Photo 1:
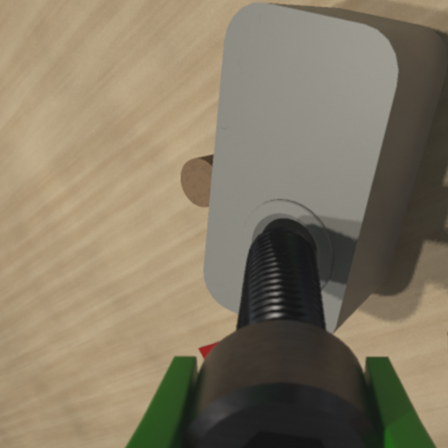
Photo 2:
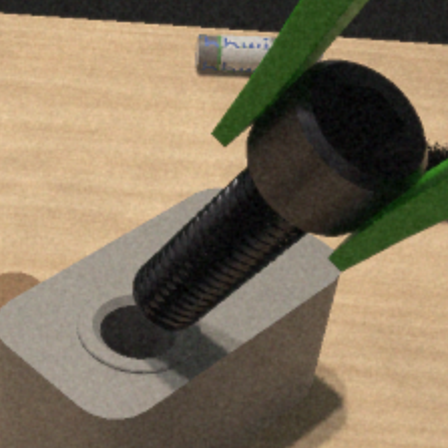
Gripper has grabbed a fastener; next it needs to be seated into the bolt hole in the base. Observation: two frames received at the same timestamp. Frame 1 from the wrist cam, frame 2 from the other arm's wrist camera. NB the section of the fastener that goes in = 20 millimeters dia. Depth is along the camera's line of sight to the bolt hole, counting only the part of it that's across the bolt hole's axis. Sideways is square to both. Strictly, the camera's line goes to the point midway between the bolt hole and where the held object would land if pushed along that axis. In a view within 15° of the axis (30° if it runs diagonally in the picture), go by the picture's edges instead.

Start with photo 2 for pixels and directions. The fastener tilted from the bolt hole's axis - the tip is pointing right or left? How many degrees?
24.6° left
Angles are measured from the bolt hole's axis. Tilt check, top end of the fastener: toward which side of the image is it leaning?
Right
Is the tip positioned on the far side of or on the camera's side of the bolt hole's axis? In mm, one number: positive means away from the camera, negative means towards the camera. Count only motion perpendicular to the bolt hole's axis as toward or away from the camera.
-0.3
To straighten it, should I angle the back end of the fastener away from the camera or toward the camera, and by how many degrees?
Away from the camera, 16.5 degrees
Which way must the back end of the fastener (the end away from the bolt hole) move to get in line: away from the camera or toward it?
Away from the camera
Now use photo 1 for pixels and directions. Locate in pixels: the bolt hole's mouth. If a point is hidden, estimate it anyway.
(284, 251)
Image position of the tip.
(281, 258)
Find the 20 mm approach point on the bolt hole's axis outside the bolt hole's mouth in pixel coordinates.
(249, 274)
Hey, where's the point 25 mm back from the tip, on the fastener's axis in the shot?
(281, 298)
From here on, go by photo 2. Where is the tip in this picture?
(165, 297)
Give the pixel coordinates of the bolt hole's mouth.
(139, 326)
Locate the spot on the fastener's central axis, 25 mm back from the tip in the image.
(215, 253)
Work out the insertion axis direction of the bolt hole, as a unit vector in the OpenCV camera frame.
[-0.01, 0.74, 0.68]
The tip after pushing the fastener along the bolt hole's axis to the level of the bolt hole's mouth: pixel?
(161, 329)
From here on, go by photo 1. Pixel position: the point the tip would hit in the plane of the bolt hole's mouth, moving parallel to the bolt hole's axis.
(299, 246)
